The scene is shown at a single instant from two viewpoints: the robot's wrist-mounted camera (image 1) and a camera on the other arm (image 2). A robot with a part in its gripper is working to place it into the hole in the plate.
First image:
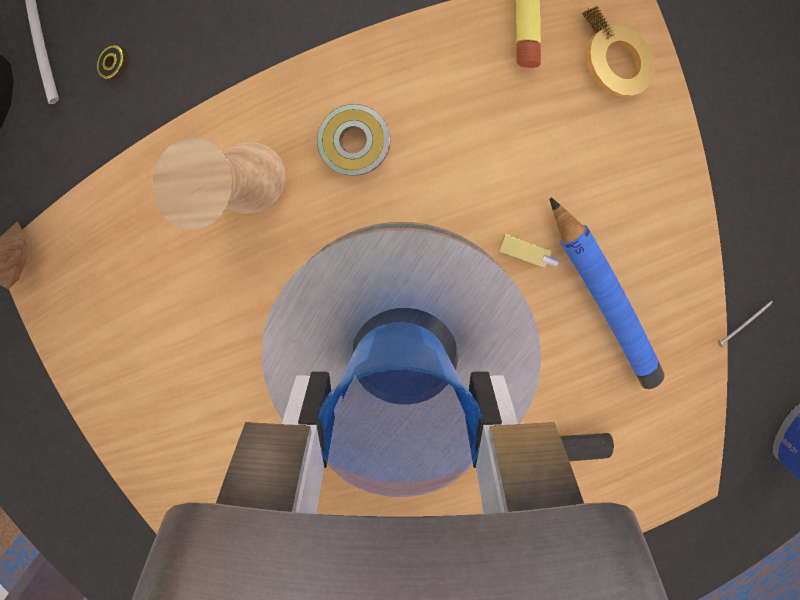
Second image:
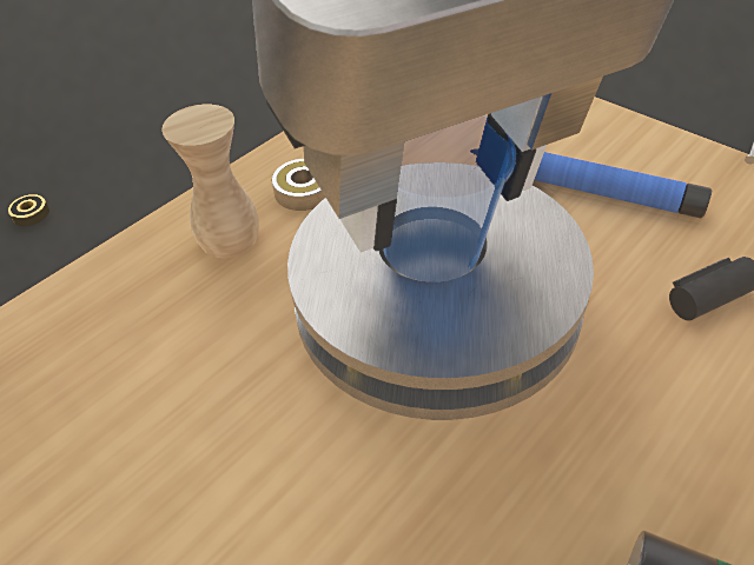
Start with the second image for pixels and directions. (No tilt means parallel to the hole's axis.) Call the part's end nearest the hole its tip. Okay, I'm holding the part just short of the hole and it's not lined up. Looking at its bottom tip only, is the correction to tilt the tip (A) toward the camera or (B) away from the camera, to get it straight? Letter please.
A

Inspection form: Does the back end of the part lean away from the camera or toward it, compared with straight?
The back end leans 2° toward the camera.

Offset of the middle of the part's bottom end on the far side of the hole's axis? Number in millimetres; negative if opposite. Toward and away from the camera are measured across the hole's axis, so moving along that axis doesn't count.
-3

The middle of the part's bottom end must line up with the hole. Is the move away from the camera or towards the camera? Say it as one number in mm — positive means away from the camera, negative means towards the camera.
3

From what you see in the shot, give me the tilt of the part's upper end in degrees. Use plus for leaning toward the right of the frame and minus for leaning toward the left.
2°

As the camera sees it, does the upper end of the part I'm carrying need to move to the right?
No

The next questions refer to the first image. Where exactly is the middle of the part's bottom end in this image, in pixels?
(400, 365)

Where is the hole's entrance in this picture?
(404, 358)

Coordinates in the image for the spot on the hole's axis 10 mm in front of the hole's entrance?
(404, 369)

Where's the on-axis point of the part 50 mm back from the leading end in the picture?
(400, 438)

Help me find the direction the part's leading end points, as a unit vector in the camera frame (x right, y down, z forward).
[0.00, -0.34, 0.94]

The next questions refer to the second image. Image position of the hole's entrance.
(432, 242)

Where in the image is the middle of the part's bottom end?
(431, 245)

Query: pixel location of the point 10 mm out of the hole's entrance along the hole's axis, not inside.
(432, 224)

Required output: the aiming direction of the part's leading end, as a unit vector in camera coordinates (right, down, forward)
[0.00, 0.66, 0.75]

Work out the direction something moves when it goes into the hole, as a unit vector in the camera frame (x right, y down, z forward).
[0.04, 0.69, 0.73]

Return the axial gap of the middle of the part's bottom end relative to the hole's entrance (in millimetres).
1 mm

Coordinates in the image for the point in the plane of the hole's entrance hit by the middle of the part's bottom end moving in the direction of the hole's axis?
(431, 247)

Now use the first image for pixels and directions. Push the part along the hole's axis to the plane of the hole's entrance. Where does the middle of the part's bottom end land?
(400, 364)
